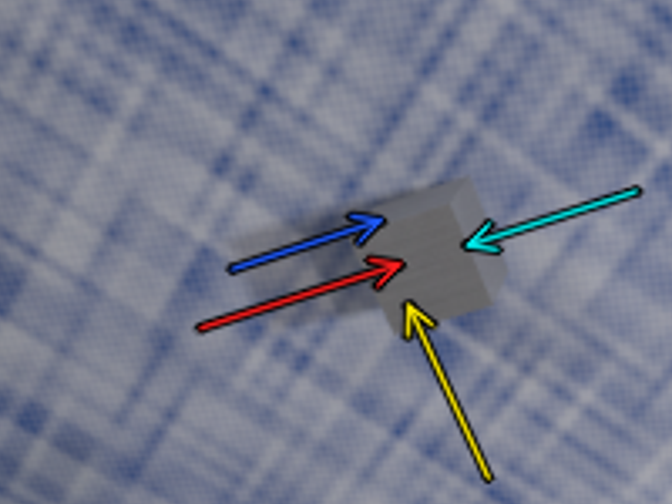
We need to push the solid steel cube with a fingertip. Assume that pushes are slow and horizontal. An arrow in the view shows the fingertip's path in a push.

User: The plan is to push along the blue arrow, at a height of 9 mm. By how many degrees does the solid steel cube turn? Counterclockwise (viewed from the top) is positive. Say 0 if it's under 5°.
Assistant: -20

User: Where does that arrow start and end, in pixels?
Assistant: From (231, 269) to (380, 220)
